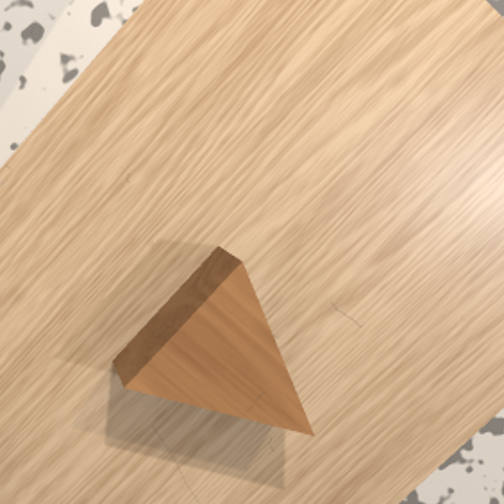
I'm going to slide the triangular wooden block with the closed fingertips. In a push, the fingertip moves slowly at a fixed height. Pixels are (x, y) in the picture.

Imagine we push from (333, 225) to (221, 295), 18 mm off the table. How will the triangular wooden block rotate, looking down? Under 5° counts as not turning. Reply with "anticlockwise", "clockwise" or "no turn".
anticlockwise
